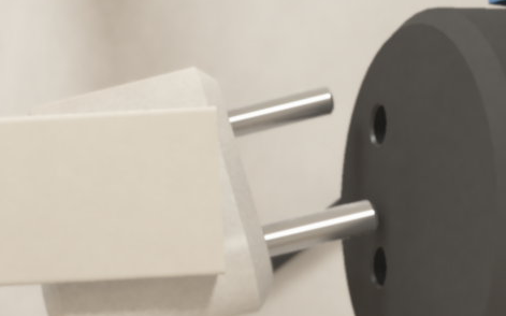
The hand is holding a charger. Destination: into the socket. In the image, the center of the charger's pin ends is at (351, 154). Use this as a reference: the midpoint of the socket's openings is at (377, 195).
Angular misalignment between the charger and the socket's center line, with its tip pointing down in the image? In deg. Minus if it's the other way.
-14

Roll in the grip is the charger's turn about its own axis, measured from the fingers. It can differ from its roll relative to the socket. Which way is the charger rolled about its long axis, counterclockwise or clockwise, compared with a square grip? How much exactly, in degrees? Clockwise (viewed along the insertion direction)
Counterclockwise, 25°

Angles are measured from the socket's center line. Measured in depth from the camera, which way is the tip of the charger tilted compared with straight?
Toward the camera

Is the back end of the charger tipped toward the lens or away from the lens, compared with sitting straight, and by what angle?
Away from the lens, 6°

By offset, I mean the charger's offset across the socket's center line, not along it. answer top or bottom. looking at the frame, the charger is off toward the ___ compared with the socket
top

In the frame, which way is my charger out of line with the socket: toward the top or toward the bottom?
top

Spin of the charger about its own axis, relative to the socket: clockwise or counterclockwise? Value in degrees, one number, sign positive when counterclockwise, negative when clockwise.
27

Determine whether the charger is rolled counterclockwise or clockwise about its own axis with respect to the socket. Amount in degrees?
Counterclockwise, 27°

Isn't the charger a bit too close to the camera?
No

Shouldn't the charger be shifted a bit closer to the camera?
Yes

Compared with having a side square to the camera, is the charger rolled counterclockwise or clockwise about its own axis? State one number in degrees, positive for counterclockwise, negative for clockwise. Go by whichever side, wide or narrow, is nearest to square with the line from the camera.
27

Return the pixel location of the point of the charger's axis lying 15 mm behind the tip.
(245, 180)

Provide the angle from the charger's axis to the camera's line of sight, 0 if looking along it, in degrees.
76°

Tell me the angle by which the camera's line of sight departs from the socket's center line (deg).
69°

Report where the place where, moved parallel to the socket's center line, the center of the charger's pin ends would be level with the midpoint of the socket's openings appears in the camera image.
(368, 154)

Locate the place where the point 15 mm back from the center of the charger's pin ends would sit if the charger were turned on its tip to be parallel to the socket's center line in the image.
(244, 154)

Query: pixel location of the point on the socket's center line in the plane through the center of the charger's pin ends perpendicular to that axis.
(360, 195)
